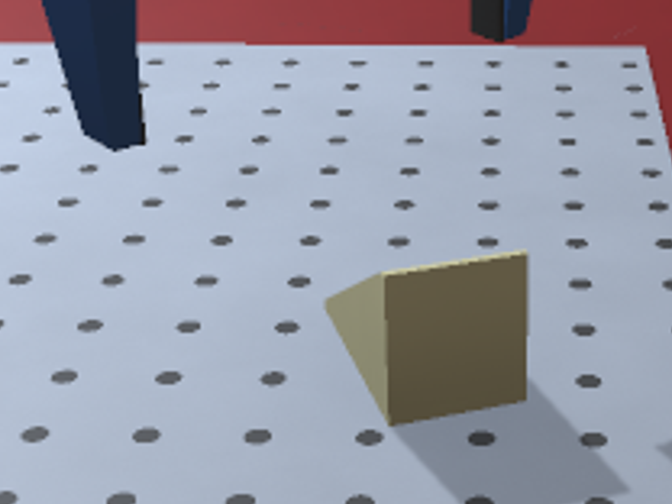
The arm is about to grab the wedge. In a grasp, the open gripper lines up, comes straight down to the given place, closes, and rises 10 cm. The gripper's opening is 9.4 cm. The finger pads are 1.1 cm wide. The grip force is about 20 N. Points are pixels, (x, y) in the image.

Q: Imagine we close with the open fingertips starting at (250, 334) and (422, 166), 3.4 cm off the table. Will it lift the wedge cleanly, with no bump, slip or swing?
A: No
